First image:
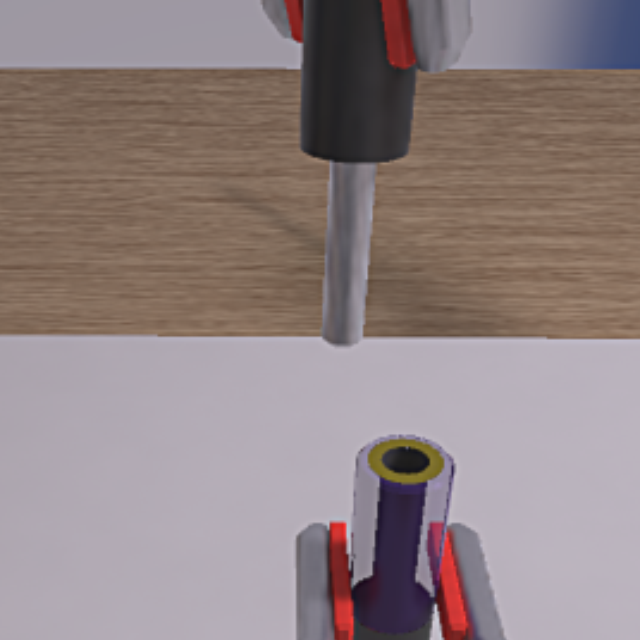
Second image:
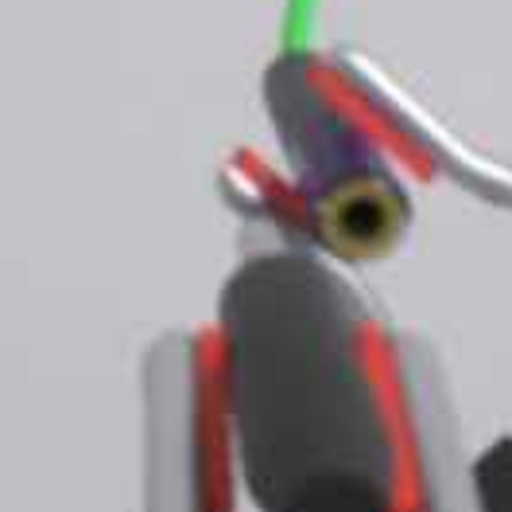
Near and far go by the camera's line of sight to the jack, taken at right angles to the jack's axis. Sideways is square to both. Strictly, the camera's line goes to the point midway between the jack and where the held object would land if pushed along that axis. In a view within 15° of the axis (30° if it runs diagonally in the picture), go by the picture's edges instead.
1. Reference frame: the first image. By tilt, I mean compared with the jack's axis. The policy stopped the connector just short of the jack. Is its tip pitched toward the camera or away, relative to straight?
Its tip is pitched toward the camera.
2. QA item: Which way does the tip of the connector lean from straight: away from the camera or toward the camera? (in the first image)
The tip leans 2° toward the camera.
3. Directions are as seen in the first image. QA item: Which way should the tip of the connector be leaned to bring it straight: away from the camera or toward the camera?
The tip should be leaned 2° away from the camera.
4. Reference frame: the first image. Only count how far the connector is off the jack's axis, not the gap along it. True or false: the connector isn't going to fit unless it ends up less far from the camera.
True
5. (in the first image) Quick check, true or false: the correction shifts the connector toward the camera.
True
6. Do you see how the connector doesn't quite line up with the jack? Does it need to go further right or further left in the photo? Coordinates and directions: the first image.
It needs to go further right.
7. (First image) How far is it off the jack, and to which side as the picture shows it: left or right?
7 mm to the left
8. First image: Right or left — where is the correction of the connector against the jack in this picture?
Right
